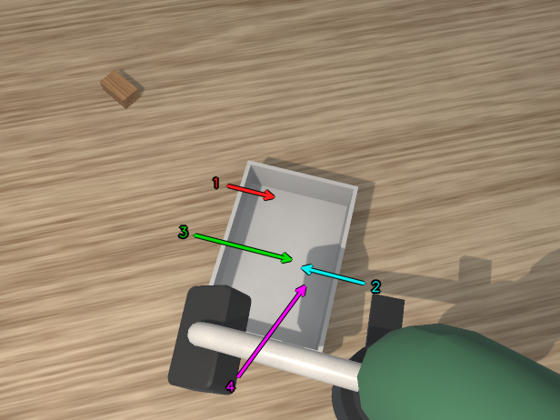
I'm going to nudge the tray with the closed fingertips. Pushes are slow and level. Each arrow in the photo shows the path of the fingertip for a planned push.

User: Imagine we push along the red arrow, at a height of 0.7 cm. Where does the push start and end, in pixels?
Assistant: From (228, 185) to (272, 196)

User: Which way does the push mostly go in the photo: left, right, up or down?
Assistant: right

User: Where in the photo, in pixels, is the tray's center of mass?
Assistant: (280, 260)

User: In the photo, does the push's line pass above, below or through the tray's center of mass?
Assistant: Above it

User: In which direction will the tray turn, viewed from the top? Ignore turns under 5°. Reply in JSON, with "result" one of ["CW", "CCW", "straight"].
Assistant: {"result": "CW"}
